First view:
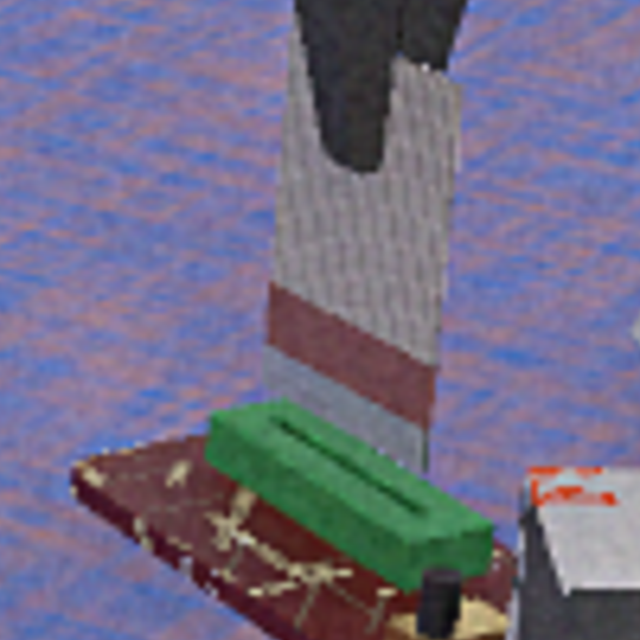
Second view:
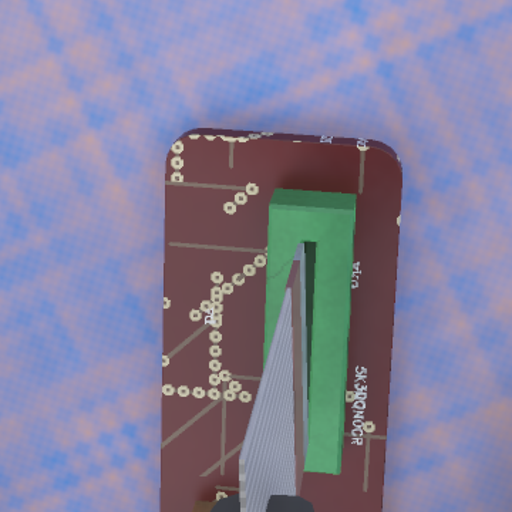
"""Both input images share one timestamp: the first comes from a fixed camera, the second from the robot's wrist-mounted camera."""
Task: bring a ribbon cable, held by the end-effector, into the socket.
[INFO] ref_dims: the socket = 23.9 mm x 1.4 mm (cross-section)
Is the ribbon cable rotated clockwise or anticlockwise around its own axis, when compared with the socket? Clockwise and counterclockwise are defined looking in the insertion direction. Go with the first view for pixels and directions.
Anticlockwise
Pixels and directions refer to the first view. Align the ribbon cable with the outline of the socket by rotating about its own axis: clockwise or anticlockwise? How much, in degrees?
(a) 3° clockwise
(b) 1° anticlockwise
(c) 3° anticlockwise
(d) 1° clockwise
a
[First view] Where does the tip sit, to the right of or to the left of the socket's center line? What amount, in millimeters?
Left, 0.9 mm
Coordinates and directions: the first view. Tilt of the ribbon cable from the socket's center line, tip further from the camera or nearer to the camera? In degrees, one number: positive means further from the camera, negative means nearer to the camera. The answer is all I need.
0
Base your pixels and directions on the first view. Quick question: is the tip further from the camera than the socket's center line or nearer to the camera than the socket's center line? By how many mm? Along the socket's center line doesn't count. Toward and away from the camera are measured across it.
Further, 1.3 mm
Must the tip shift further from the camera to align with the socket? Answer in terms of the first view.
No
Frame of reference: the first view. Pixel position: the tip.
(342, 427)
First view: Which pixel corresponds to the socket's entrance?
(348, 464)
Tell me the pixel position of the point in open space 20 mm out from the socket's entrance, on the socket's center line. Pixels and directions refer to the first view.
(367, 252)
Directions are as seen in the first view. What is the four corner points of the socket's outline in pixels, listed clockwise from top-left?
(267, 418), (280, 415), (433, 512), (420, 514)
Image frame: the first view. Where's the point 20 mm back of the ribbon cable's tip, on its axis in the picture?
(361, 214)
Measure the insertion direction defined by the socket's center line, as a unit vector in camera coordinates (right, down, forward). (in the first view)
[-0.04, 0.87, 0.49]
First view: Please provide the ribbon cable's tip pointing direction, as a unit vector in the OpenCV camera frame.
[-0.04, 0.87, 0.49]
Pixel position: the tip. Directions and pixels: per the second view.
(303, 345)
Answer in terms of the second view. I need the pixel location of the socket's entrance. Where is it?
(305, 344)
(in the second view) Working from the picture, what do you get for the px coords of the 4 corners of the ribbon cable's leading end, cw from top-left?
(297, 246), (304, 246), (308, 441), (302, 441)
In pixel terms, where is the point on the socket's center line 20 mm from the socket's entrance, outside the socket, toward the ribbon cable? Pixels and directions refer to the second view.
(279, 461)
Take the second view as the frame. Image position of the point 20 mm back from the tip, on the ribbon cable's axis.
(276, 468)
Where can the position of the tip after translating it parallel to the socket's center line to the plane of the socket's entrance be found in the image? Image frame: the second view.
(306, 331)
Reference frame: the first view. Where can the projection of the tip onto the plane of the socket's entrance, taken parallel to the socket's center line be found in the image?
(339, 457)
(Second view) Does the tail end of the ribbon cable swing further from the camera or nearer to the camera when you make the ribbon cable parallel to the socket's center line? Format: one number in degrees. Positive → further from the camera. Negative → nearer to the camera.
0
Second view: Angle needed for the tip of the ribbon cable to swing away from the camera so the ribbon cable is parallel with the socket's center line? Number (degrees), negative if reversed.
0
